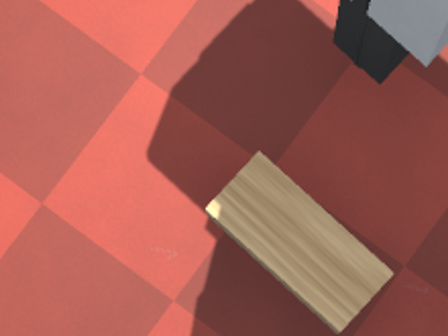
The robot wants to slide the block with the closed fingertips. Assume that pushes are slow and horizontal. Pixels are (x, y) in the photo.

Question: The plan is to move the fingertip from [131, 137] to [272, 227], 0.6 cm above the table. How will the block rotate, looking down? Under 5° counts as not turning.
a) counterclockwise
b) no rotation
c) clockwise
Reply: b
